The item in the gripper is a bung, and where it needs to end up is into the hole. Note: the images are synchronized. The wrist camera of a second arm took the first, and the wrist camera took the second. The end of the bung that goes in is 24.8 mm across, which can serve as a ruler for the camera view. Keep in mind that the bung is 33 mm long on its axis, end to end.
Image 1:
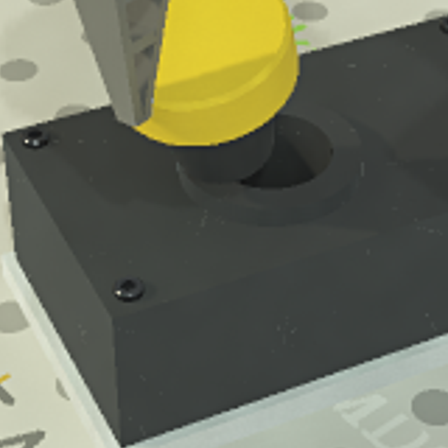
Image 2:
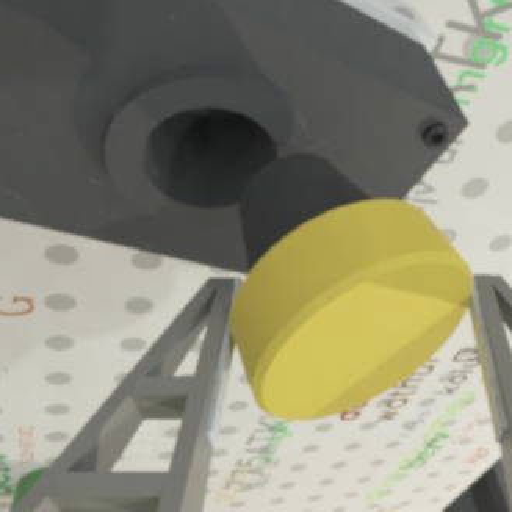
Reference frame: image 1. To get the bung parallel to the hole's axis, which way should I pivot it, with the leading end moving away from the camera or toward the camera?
toward
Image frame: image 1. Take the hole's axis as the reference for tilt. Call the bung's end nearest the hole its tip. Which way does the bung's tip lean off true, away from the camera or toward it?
Away
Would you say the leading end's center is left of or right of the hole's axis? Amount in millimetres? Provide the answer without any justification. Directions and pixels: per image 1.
9 mm left
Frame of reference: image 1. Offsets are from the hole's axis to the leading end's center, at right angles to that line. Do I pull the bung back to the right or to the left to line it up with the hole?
right
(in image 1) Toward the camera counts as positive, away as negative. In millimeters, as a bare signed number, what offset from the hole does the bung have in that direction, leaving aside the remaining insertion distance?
11
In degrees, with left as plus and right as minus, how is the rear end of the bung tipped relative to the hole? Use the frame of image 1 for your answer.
+9°
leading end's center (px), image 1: (225, 144)
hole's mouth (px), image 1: (270, 150)
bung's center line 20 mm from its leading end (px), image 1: (207, 77)
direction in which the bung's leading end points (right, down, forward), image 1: [0.11, 0.62, 0.78]
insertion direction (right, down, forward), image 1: [-0.03, 0.80, 0.60]
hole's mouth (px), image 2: (211, 161)
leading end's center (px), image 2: (289, 195)
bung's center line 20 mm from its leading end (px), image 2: (336, 278)
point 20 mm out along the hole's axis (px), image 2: (207, 242)
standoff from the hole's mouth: 10 mm
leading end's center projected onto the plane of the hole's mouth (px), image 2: (286, 161)
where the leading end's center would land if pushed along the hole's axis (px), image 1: (225, 183)
